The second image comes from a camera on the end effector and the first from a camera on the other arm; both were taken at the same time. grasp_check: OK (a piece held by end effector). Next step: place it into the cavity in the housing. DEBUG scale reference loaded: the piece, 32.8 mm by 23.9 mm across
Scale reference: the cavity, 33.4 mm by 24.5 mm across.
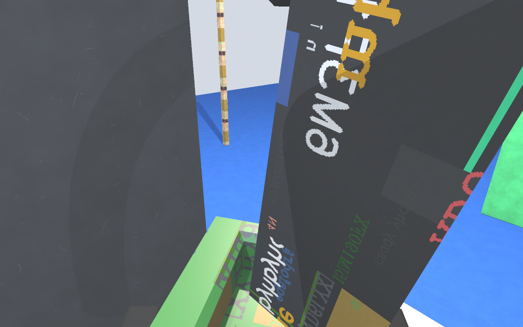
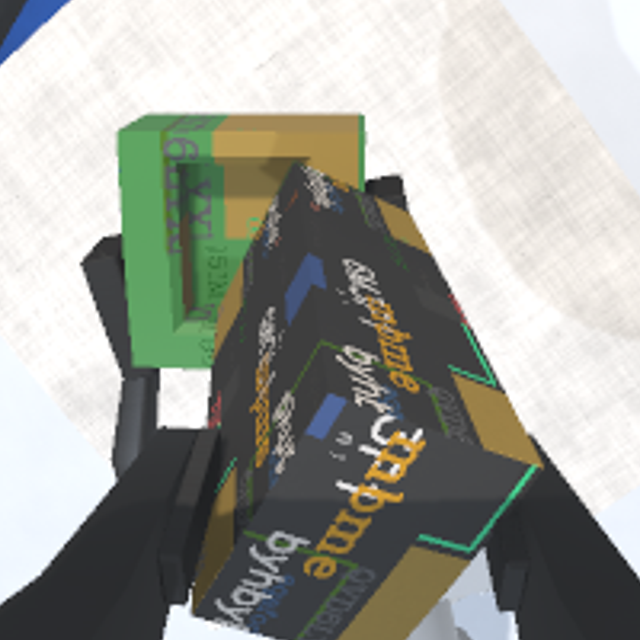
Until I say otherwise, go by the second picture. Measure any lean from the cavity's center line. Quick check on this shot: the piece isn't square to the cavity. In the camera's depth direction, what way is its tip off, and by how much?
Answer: Toward the camera, 2°
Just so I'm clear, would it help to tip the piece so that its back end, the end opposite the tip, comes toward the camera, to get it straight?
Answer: Yes
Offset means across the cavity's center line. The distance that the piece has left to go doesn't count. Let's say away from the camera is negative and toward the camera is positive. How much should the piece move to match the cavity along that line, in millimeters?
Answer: -4.4 mm
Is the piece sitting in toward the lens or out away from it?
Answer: in
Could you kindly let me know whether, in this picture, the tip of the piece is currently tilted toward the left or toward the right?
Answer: The tip is tilted toward the left.
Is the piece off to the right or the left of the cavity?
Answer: It's off to the right.
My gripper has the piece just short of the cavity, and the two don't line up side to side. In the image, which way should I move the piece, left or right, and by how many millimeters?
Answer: Left, 14.2 mm
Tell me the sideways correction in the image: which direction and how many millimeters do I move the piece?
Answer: Left, 14.2 mm
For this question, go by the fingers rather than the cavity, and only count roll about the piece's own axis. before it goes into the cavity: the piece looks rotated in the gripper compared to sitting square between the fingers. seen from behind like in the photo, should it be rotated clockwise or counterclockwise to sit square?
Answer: counterclockwise
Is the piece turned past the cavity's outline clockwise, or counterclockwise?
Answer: clockwise
